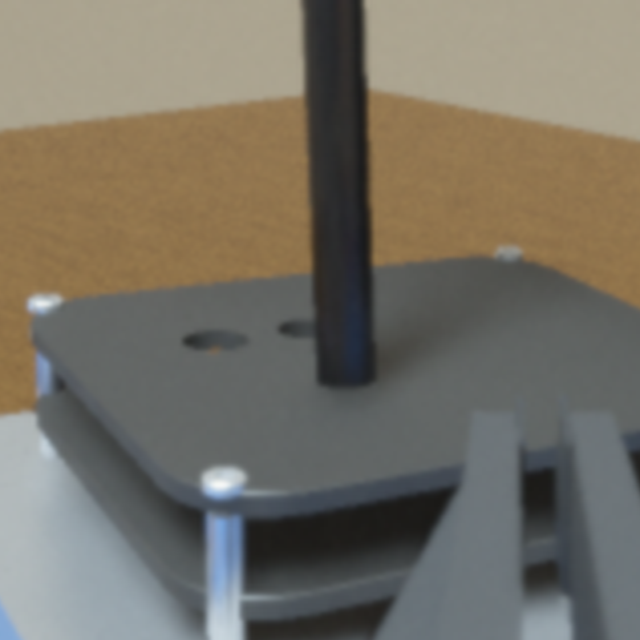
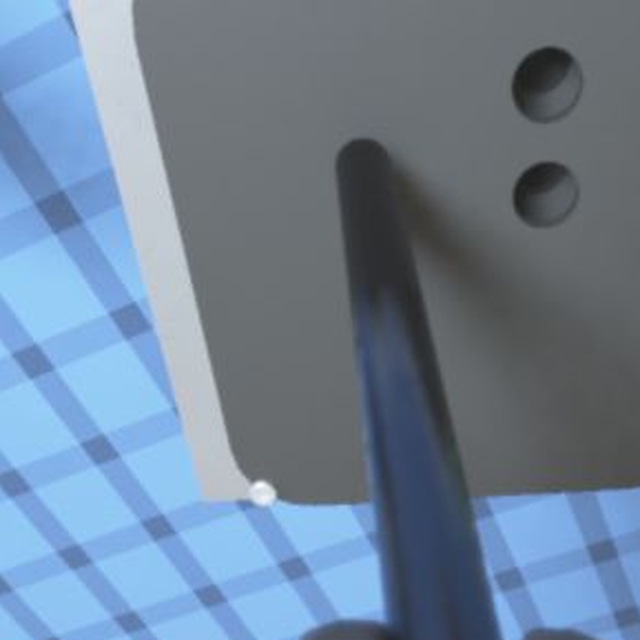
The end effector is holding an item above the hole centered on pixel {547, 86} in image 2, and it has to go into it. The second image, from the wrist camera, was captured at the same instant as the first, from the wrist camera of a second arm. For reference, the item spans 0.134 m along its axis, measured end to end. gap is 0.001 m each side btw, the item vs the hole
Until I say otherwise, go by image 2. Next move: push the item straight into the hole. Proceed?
No. Tilt the item's rear end 6 deg left, pivoting on its tip. Move the item 32.6 mm right and 9.9 mm to the near side. Then push it straight in.
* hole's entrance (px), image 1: (215, 340)
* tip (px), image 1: (346, 380)
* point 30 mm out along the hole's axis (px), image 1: (212, 178)
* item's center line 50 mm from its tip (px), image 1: (335, 78)
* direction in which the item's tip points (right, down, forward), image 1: [0.01, 0.97, 0.26]
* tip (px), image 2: (363, 167)
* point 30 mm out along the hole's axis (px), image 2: (566, 147)
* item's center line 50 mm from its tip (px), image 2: (384, 292)
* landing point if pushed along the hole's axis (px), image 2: (363, 164)
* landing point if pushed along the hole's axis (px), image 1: (346, 388)
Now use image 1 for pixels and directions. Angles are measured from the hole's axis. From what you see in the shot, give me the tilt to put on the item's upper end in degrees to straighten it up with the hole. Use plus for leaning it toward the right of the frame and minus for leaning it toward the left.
2°
